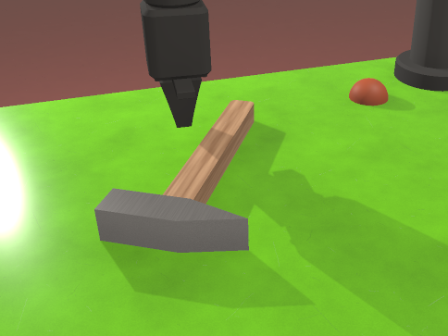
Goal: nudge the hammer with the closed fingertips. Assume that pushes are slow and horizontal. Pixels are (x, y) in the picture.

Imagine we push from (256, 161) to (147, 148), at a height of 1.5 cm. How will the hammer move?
It slides, and turns counterclockwise by about 40° (seen from above).
